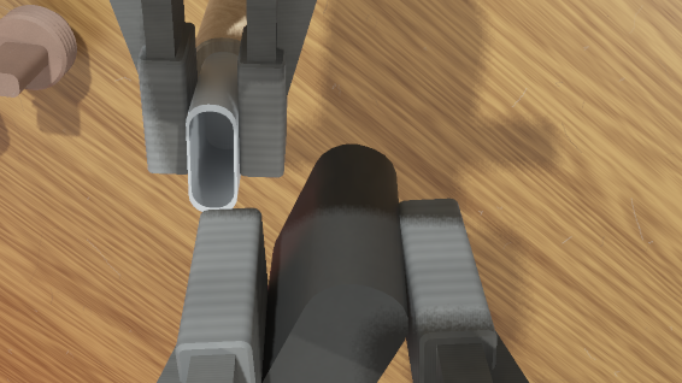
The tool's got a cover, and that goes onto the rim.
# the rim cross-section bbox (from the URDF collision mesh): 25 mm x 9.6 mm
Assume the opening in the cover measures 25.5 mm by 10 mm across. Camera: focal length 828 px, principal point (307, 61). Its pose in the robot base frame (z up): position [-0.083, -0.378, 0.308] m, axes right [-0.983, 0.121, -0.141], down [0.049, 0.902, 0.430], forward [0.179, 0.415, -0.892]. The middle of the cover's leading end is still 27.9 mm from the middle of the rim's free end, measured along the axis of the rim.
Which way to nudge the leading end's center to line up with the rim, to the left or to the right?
left
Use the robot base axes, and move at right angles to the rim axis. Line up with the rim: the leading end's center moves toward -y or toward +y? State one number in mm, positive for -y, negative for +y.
-5.1
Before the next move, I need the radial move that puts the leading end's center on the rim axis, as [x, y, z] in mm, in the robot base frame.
[23.7, 5.1, 2.8]
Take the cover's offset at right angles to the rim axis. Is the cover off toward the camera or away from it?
toward
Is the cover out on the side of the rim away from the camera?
No
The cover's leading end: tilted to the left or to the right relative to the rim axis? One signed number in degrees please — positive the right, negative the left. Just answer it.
2
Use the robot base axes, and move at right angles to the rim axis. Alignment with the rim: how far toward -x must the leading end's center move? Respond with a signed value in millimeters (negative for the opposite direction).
-23.7
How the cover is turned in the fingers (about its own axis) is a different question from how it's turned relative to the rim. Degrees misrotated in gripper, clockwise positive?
+26°
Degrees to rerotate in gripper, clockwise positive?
-26°
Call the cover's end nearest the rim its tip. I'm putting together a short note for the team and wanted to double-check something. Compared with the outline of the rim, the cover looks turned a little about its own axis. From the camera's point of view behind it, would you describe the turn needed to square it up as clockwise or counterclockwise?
Counterclockwise
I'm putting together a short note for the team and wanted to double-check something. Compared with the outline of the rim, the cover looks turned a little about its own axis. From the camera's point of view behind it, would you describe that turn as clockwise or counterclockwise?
Clockwise
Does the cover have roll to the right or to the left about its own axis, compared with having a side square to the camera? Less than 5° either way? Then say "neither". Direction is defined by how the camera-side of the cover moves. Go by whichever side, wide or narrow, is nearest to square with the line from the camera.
right
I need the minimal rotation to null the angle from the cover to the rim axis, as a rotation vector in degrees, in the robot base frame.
[0, -2, 0]
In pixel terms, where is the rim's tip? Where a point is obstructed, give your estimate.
(212, 161)
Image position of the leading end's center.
(333, 216)
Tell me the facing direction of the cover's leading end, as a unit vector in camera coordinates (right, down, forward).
[0.05, -0.45, 0.89]
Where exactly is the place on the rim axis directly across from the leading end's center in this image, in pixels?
(191, 254)
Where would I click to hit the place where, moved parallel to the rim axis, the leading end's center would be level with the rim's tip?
(331, 126)
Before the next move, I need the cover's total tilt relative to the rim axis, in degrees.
2°
